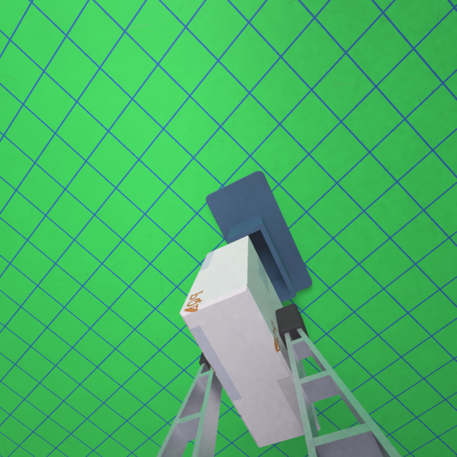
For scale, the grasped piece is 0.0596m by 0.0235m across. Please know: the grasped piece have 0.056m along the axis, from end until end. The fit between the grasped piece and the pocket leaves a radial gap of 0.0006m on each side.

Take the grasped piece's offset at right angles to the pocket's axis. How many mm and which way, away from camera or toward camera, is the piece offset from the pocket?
15.2 mm toward the camera.
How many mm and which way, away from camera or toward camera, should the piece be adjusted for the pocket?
15.2 mm away from the camera.
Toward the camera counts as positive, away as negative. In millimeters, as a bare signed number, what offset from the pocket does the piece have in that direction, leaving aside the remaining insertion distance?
15.2
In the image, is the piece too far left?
Yes
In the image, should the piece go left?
No
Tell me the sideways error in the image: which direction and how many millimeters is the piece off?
Left, 7.5 mm
